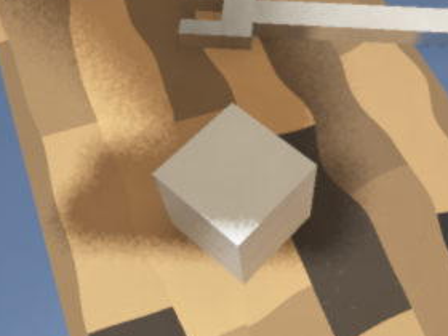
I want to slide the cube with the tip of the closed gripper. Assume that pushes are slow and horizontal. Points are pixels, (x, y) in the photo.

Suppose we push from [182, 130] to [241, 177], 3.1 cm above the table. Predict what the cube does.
It slides, and turns clockwise by about 25° (seen from above).
